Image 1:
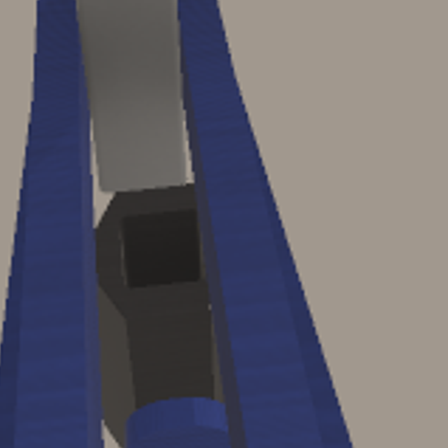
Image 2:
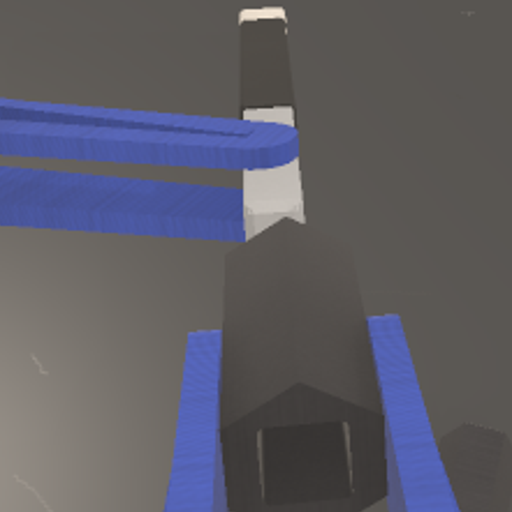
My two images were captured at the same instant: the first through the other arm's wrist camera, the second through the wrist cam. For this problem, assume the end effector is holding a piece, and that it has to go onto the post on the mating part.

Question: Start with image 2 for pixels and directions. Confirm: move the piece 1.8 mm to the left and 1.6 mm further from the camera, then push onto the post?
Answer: Yes. It's already straight, so go ahead.
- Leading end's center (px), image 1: (161, 247)
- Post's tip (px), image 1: (141, 159)
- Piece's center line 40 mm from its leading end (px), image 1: (173, 393)
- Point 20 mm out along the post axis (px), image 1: (149, 251)
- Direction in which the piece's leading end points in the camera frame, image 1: [0.00, -0.69, -0.72]
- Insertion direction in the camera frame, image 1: [0.00, -0.69, -0.72]
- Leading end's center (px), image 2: (290, 281)
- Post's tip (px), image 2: (275, 231)
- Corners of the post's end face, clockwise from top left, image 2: (248, 210), (298, 206), (301, 251), (252, 255)
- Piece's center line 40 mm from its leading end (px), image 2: (302, 427)
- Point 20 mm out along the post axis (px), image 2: (278, 284)
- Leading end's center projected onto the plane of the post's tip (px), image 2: (286, 221)
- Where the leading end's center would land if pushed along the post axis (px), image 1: (153, 144)
